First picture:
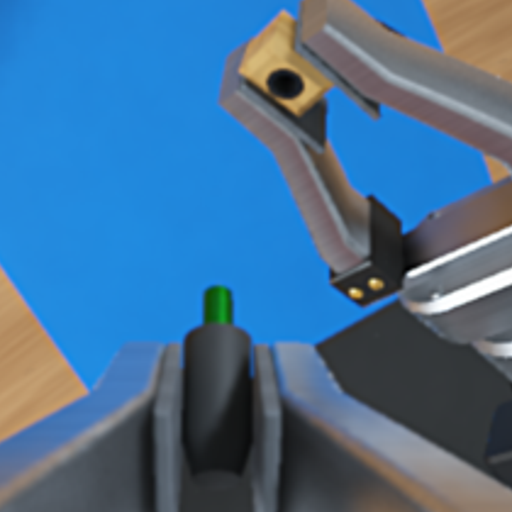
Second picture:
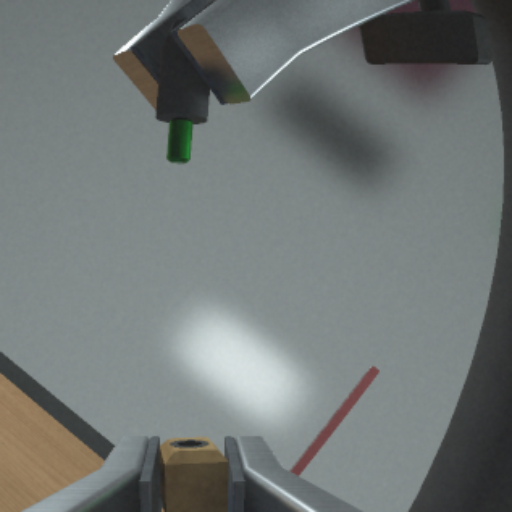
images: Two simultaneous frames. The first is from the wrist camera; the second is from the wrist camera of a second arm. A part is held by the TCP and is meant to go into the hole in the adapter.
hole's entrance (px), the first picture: x=285, y=84
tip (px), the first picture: x=218, y=290
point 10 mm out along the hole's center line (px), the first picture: x=278, y=107
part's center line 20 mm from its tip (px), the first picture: x=217, y=387
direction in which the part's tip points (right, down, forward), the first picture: [0.01, -0.91, 0.42]
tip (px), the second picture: x=178, y=162
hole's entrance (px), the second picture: x=189, y=443
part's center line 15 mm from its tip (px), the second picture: x=182, y=103
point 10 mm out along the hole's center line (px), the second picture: x=188, y=401
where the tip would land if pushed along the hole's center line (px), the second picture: x=182, y=443
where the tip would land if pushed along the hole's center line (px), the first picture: x=277, y=85

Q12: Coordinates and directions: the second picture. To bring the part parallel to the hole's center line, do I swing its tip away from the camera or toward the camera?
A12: toward

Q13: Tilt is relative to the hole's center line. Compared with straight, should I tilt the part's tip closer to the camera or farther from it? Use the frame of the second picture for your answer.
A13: Closer to the camera.

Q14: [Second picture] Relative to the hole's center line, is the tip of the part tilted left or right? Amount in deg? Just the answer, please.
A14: 5° left

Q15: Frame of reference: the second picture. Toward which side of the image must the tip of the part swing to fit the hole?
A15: Right

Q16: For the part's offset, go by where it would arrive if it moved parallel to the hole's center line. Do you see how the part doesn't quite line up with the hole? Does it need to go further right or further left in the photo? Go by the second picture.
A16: It needs to go further right.

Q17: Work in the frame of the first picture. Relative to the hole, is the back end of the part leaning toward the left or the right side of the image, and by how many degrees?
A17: Toward the right side, 12 degrees

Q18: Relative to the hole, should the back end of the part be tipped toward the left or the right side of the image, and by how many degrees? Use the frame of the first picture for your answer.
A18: Toward the left side, 12 degrees
